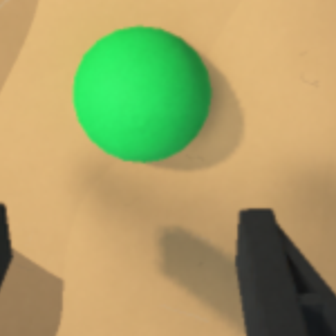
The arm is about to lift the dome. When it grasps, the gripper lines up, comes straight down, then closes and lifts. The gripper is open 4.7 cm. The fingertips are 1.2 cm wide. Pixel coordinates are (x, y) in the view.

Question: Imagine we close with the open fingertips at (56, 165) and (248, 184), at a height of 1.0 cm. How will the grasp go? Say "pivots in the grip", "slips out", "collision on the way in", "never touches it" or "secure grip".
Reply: slips out
